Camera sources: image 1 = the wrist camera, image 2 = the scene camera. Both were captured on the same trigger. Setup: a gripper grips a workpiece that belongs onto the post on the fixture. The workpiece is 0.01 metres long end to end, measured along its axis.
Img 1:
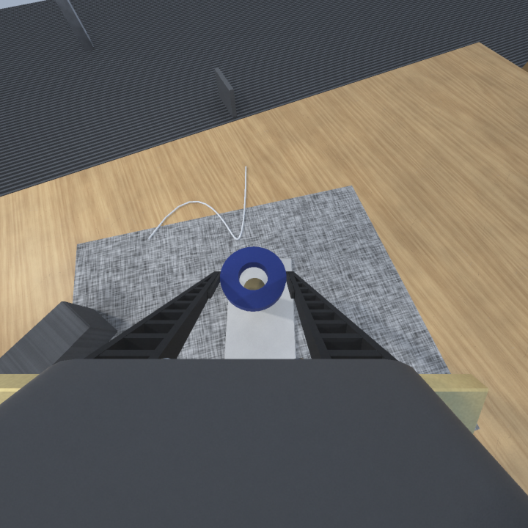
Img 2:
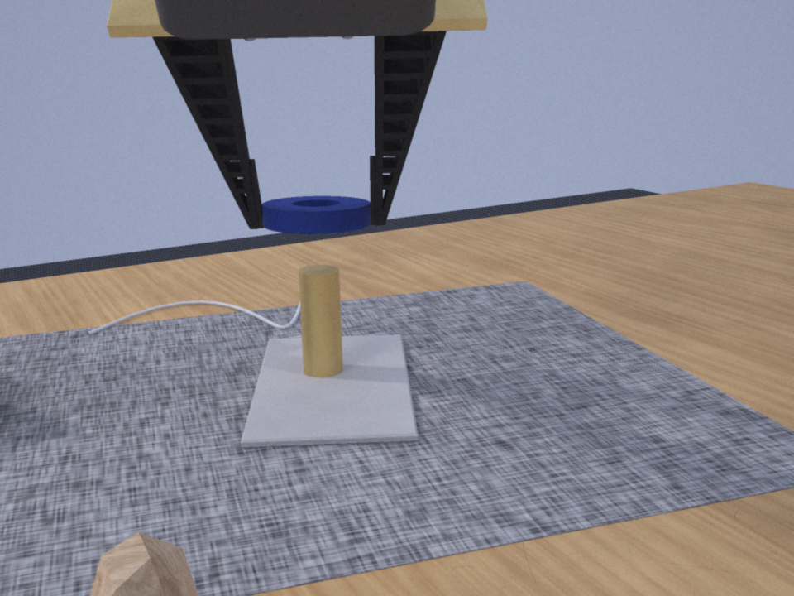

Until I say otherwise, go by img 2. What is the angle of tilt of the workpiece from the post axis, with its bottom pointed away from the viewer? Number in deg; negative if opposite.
-2
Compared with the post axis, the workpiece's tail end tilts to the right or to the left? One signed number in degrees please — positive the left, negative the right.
-1
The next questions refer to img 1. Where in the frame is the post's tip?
[254, 288]
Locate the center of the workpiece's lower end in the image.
[253, 280]
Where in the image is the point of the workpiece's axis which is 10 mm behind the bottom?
[253, 275]
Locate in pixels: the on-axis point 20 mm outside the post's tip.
[253, 281]
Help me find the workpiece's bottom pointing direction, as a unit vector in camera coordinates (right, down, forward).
[-0.02, 0.41, 0.91]
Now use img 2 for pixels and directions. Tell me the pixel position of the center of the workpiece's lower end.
[317, 224]
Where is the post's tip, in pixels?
[318, 269]
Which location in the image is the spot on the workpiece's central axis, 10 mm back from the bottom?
[316, 203]
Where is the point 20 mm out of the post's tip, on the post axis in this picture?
[316, 227]
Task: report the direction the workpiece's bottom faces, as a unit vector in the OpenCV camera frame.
[0.00, 0.97, 0.25]
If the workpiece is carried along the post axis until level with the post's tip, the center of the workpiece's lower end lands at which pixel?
[319, 269]
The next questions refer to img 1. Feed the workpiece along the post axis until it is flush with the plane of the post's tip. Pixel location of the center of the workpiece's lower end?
[254, 287]
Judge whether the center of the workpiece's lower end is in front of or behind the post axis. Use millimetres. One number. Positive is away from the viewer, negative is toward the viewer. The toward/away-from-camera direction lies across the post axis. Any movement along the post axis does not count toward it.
+0.3
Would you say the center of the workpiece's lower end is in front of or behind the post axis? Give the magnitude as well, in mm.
behind, 0.3 mm
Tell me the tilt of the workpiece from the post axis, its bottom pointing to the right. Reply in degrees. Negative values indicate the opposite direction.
-1
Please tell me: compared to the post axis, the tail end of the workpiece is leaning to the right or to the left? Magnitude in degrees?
right, 1°
